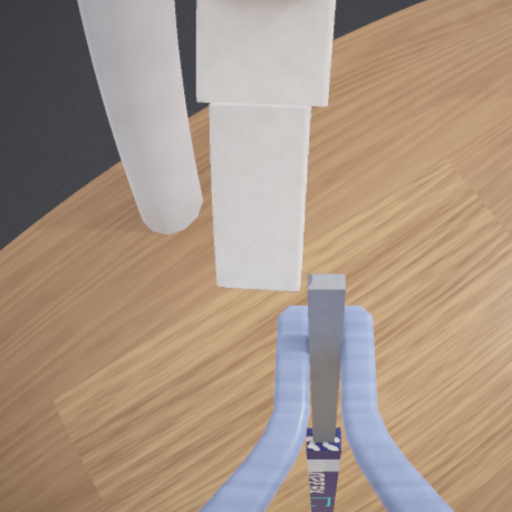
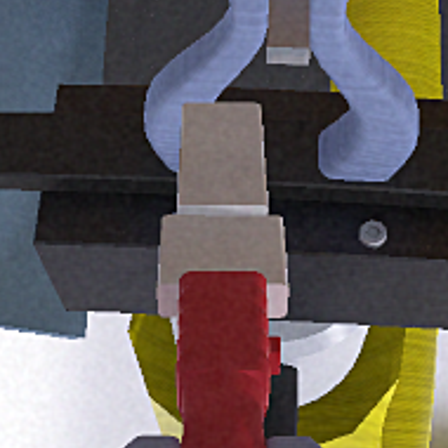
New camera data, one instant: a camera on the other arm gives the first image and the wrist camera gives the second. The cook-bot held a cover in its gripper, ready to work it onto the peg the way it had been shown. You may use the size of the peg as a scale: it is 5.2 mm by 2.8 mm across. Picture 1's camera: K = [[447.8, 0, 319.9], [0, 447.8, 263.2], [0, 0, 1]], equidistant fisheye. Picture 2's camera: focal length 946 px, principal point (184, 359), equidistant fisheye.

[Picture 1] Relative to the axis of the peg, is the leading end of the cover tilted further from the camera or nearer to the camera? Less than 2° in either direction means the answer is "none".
Nearer
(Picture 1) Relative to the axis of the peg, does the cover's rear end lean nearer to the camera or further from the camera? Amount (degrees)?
14° further
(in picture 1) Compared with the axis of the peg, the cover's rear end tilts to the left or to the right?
Right
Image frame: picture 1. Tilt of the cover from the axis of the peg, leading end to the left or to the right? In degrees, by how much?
5° left
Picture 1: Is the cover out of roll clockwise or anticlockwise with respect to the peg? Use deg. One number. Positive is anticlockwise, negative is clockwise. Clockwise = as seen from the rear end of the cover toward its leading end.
-1
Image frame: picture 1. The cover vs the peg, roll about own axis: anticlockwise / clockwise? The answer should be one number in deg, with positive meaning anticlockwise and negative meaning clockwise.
-1
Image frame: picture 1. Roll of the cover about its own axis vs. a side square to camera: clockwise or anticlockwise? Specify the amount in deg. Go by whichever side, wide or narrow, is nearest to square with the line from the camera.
7° clockwise
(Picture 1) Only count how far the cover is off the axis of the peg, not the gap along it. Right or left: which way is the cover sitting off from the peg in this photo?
left
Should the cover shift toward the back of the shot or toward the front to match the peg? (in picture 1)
Toward the back
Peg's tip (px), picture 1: (326, 278)
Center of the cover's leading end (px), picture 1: (261, 273)
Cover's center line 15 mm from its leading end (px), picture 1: (262, 149)
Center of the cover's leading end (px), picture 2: (221, 126)
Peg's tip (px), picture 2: (288, 59)
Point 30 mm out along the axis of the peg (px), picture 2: (282, 264)
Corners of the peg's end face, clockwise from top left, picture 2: (272, 54), (304, 56), (303, 64), (272, 63)
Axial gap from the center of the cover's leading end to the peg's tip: 0.0066 m
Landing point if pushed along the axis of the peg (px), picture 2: (224, 87)
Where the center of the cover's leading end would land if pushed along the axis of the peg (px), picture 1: (266, 308)
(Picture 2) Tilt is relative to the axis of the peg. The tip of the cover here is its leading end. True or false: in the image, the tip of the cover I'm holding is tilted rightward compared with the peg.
False
